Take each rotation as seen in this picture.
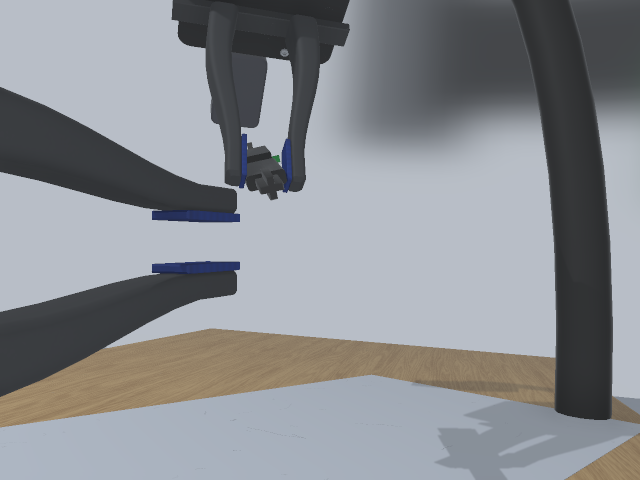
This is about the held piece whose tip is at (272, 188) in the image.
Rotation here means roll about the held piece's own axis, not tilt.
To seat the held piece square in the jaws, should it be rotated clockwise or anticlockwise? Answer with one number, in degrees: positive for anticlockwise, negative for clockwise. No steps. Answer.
-19
